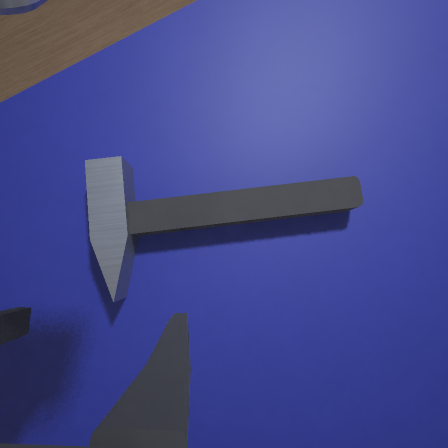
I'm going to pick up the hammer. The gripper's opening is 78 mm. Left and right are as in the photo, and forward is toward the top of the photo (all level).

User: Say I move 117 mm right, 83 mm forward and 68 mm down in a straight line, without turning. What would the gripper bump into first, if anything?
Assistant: The hammer
